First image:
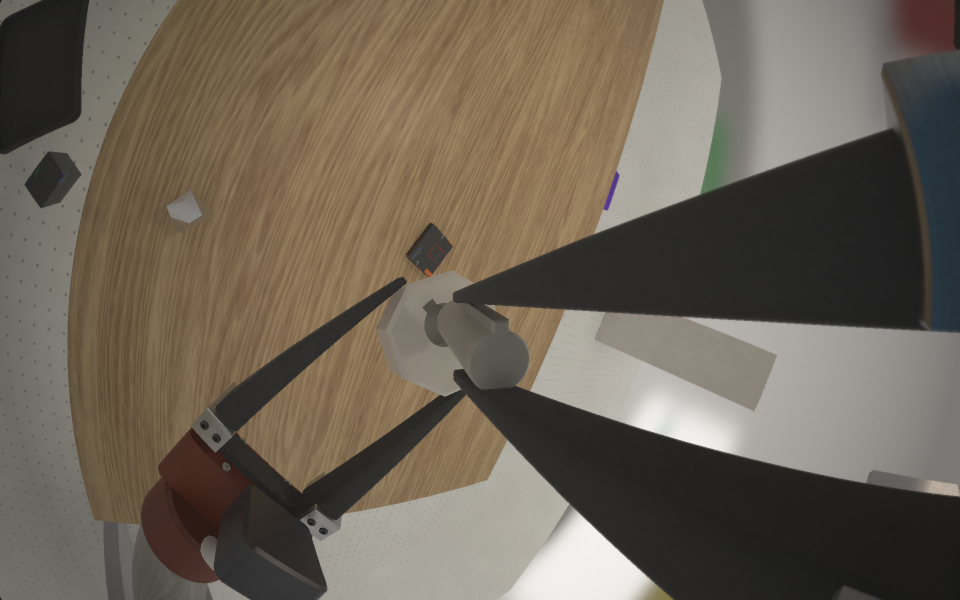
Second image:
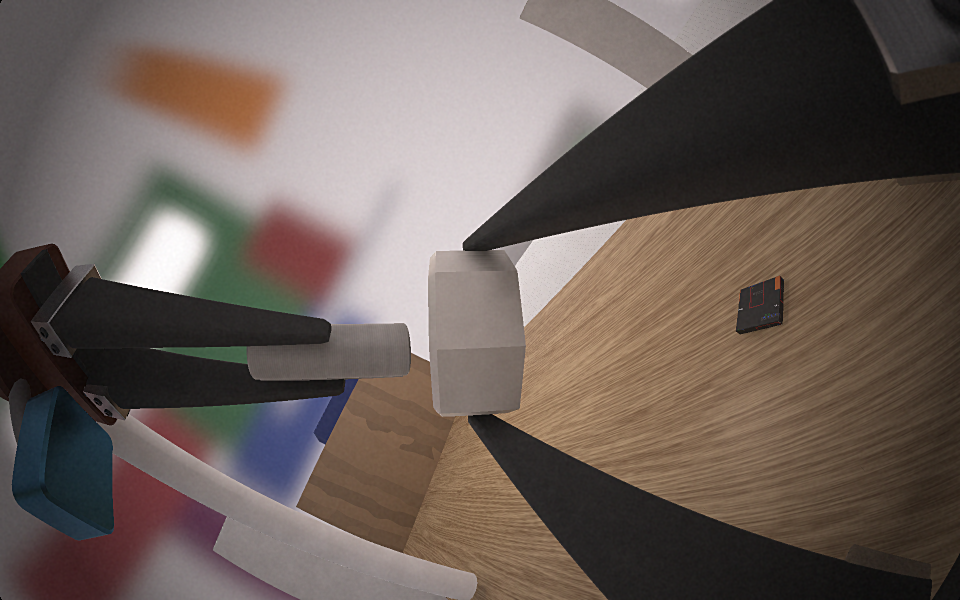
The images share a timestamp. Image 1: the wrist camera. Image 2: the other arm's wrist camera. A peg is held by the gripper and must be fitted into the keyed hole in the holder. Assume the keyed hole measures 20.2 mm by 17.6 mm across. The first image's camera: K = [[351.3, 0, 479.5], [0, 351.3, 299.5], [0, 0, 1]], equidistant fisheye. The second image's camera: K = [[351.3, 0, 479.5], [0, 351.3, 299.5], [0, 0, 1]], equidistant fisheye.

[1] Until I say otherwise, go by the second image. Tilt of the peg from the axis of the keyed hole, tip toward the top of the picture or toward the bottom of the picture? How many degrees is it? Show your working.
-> Tip at [406, 349]
30 mm back along its center line: [310, 351]
If it were straight, that would be at [316, 350]
The difference has a component of 1.4 px toward the bottom of the picture
At about 3.2 px/mm, that's 1.4 / 3.2 = 0.4 mm
Its tail end leans asin(0.4 / 30) = 1° that way, so its tip points toward the top of the picture
Answer: 1 degree up
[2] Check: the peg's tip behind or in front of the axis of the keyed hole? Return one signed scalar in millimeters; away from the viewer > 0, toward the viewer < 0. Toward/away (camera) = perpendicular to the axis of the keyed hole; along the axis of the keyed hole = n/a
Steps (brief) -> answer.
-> The second image: tip at [406, 349], keyed hole at [432, 349]
The first image: tip at [458, 320], keyed hole at [445, 325]
Let g be the gap along the axis, d the offset away from the second image's camera, and s the offset downward in the second image
s ≈ -0.3 mm
In the second image it looks 8.3 mm out along the axis: 1.0 g - 0.04 d = 8.3
In the first image it looks -1.8 mm across the axis (down is positive): -0.8 d - 0.6 s = -1.8
Solving: g = 8.4 mm, d = 2.5 mm
Answer: +2.5
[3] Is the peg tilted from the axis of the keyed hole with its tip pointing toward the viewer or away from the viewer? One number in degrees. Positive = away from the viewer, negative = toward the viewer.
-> +16
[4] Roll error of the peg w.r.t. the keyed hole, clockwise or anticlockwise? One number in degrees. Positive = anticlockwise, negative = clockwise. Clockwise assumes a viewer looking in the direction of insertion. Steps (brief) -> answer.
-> Across its tip, its midline runs from [402, 332] to [410, 367]
Matched to the keyed hole, that would run from [402, 345] to [410, 353]
So it's rolled about 37° clockwise
Answer: -37
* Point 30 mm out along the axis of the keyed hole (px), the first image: [480, 326]
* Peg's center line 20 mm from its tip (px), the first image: [471, 334]
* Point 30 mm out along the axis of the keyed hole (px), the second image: [338, 351]
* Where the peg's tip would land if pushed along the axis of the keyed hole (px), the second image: [433, 348]
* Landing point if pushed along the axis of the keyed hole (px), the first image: [449, 320]
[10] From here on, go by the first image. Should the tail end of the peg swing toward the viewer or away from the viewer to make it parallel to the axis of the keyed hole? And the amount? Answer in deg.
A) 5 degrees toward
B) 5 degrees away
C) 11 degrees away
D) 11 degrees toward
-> C
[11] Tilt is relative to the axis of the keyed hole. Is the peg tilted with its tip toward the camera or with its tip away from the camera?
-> It's tilted 11° with its tip away from the camera.
